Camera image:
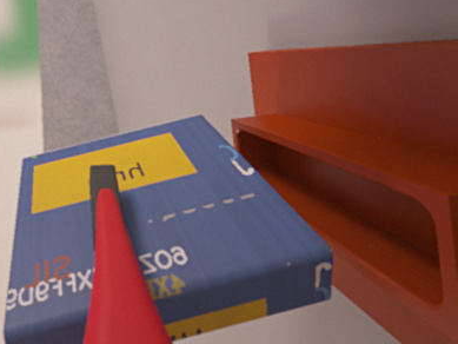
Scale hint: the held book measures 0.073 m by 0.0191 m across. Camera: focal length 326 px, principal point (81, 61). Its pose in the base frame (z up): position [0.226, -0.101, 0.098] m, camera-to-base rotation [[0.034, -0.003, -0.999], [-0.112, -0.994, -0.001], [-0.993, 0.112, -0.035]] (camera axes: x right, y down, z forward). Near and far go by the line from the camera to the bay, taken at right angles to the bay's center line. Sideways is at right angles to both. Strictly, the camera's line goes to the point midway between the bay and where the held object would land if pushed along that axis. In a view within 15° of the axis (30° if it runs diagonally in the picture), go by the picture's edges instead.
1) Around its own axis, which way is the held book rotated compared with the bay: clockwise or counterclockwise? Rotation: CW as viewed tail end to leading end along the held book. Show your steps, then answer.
Across its leading end, its midline runs from (202, 130) to (333, 278)
Matched to the bay, that would run from (206, 153) to (328, 237)
So it's rolled about 19° clockwise
Final answer: clockwise
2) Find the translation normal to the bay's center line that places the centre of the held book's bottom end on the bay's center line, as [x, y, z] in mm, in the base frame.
[14.1, 2.4, 0.0]
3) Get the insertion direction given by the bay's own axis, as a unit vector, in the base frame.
[0.00, 0.00, -1.00]
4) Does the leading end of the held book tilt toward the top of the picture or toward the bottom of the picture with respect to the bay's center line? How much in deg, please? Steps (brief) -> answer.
Leading end at (248, 182)
50 mm back along its center line: (112, 217)
If it were straight, that would be at (109, 200)
The difference has a component of 17.1 px toward the bottom of the picture
At about 3.13 px/mm, that's 17.1 / 3.13 = 5.5 mm
Its tail end leans asin(5.5 / 50) = 6° that way, so its leading end points toward the top of the picture
Final answer: up, 6 degrees
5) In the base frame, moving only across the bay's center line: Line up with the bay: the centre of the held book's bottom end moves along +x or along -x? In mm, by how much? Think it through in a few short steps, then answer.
Move toward the bottom of the picture ≈ 3.6 mm, along [0.41, -0.91, 0.00]
Move to the far side ≈ -13.8 mm, along [-0.91, -0.41, 0.00]
x: 3.6 × 0.41 + -13.8 × -0.91 = 14.0 mm
Final answer: +x, 14.0 mm
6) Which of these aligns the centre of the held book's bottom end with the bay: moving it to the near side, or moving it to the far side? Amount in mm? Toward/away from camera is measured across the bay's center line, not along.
near side, 13.8 mm
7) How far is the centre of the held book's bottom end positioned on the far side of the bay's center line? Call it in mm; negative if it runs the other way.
13.8
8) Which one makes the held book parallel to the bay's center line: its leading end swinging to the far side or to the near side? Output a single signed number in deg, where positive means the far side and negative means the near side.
3
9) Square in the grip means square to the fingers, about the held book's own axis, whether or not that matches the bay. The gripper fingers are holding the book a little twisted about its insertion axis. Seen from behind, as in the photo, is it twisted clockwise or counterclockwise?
Counterclockwise
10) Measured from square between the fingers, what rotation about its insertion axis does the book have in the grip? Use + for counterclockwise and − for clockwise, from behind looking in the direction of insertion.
9°
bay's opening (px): (300, 187)
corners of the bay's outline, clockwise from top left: (235, 128), (430, 205), (442, 317), (241, 179)
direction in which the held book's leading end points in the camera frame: [0.97, -0.23, 0.03]
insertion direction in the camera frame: [0.99, -0.11, 0.03]
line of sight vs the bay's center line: 59 degrees
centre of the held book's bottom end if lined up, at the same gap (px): (271, 191)
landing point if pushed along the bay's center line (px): (273, 179)
